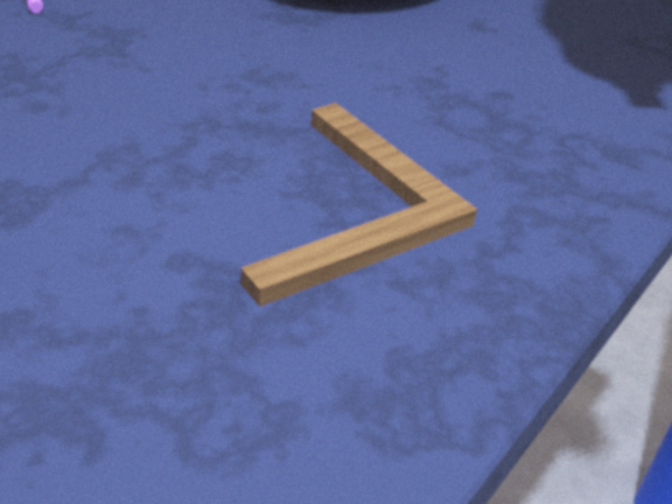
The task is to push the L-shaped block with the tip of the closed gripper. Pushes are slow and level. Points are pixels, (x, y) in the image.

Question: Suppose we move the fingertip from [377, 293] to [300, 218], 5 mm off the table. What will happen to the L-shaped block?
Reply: It slides, and turns clockwise by about 30° (seen from above).
